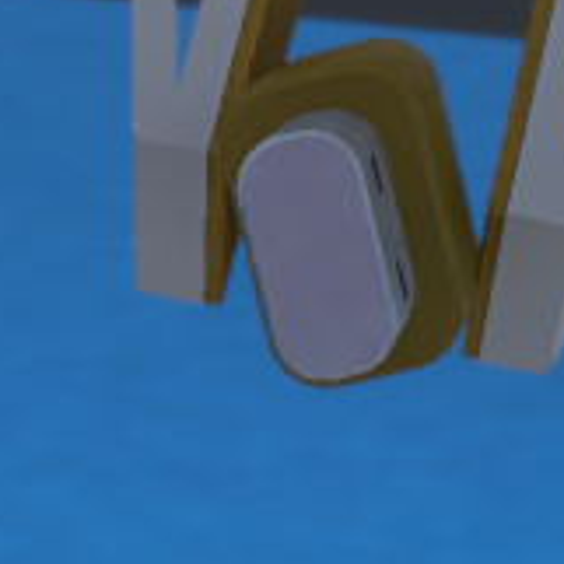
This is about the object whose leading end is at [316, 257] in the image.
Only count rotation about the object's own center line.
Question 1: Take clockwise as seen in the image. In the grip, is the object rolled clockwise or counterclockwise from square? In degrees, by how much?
Counterclockwise, 25 degrees
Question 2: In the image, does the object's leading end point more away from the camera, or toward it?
Toward
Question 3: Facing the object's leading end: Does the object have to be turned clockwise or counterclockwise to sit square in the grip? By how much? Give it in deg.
Clockwise, 25 degrees
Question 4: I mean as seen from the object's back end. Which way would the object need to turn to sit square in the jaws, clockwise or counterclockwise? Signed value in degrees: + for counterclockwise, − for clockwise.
25
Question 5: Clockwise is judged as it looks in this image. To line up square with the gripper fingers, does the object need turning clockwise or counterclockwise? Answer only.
Clockwise
